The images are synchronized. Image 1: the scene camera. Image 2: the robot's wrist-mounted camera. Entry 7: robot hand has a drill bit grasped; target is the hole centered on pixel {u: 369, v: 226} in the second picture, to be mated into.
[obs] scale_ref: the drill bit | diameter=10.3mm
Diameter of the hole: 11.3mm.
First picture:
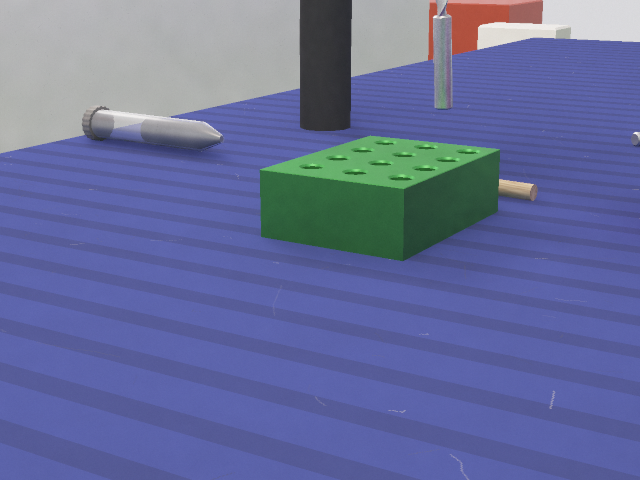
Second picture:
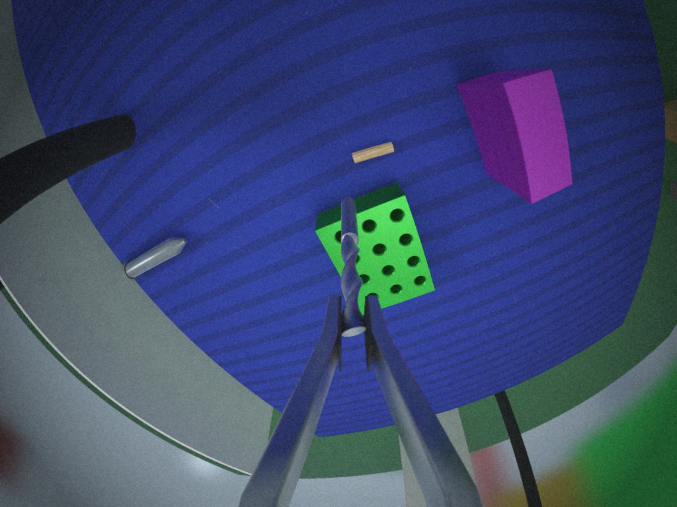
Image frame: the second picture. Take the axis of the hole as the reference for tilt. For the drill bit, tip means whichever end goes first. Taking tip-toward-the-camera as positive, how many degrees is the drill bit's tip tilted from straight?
3.3 degrees
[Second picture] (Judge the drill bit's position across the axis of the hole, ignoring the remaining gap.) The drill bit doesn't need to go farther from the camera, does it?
Yes, it does.
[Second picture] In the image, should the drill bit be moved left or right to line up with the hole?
Right
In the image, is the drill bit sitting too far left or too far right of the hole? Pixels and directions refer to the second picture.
Left
